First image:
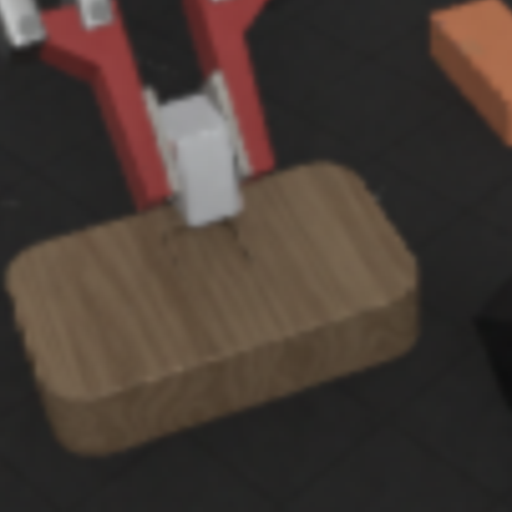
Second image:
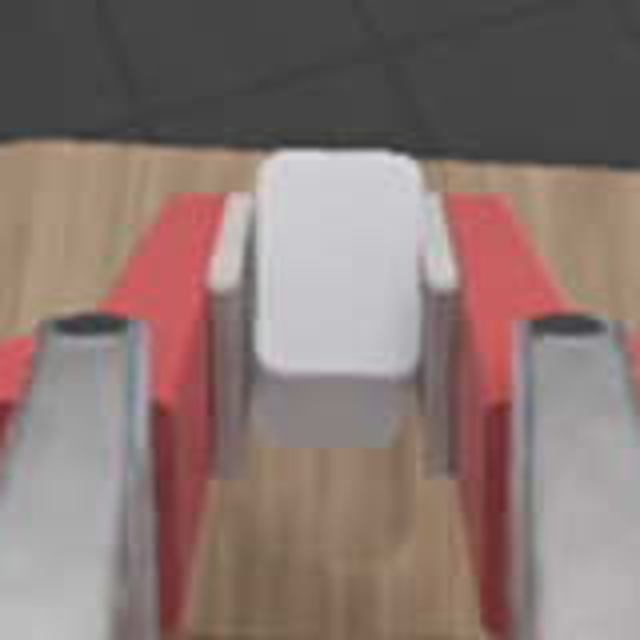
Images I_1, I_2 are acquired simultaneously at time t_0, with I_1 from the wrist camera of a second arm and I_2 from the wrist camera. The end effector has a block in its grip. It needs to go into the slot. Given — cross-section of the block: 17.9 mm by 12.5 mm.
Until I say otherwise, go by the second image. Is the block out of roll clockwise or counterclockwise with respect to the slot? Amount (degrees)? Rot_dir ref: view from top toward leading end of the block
1° counterclockwise

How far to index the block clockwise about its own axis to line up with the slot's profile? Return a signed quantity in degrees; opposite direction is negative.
1

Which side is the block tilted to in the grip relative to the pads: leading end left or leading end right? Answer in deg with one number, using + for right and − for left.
-3

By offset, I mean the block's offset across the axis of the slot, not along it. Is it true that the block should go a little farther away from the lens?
No

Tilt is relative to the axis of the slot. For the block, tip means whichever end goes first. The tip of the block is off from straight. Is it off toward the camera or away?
away

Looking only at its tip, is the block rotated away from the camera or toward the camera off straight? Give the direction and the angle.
Away from the camera, 10°
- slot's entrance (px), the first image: (207, 245)
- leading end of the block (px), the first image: (204, 201)
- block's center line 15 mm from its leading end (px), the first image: (194, 143)
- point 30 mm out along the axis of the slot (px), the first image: (193, 143)
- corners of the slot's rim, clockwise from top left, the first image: (161, 227), (224, 208), (255, 264), (189, 284)
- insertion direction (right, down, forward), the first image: [0.05, 0.78, 0.62]
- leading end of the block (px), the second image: (327, 346)
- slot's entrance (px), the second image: (318, 450)
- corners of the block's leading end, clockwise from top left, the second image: (258, 248), (398, 252), (399, 450), (252, 446)
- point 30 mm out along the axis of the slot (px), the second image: (336, 295)
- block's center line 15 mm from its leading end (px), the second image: (335, 289)
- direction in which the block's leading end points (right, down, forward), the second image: [-0.04, 0.41, 0.91]
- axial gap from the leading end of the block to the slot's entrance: 16 mm
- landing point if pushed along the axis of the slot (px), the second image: (319, 422)
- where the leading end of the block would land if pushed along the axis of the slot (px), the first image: (211, 253)
